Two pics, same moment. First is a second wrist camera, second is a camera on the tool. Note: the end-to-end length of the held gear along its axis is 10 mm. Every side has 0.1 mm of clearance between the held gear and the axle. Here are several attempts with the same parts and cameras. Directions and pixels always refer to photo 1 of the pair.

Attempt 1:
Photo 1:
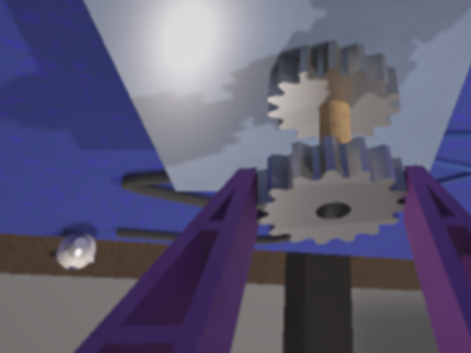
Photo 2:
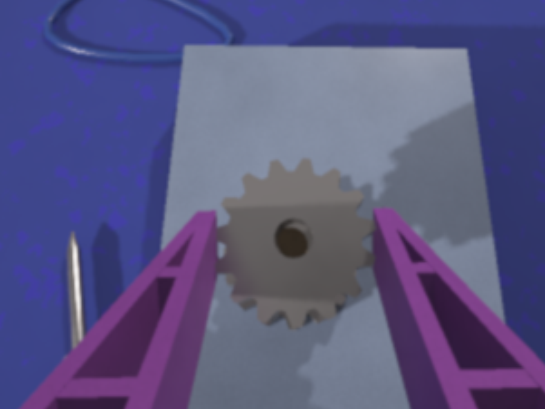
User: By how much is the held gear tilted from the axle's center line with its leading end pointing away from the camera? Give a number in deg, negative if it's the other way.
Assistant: 3.9
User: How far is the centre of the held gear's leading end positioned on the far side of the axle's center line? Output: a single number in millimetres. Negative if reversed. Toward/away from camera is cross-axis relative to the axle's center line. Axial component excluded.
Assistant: 0.3
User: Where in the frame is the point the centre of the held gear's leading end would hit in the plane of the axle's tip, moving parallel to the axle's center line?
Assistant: (330, 170)

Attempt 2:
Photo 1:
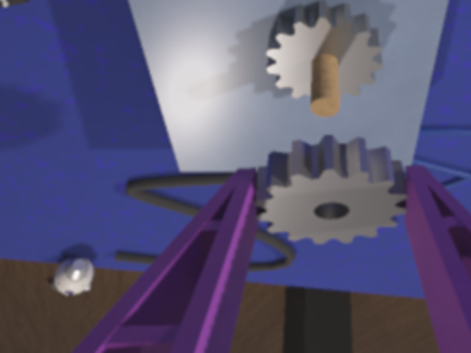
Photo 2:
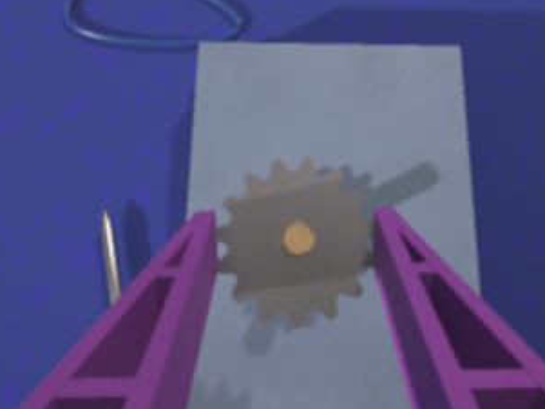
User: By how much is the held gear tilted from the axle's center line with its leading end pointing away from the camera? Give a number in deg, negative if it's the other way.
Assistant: -3.5
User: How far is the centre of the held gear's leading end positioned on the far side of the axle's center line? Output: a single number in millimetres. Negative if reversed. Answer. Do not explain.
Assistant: -1.7
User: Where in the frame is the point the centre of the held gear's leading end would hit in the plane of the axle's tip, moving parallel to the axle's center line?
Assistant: (329, 103)
